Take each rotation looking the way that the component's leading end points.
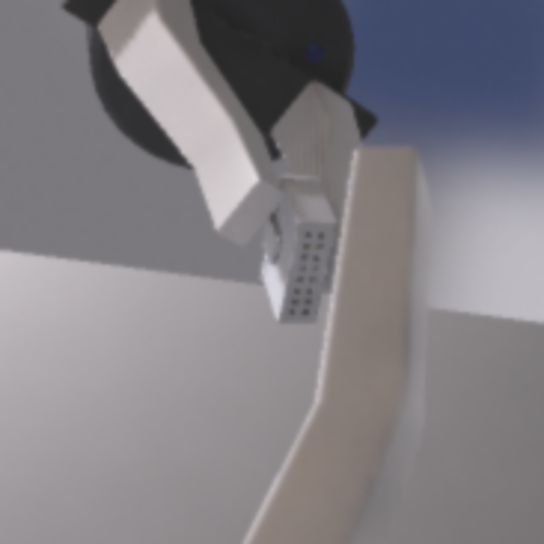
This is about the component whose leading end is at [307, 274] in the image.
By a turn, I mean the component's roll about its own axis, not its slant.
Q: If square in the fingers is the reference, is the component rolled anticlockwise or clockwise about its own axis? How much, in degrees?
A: clockwise, 27.6°
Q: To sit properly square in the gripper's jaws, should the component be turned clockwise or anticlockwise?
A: anticlockwise
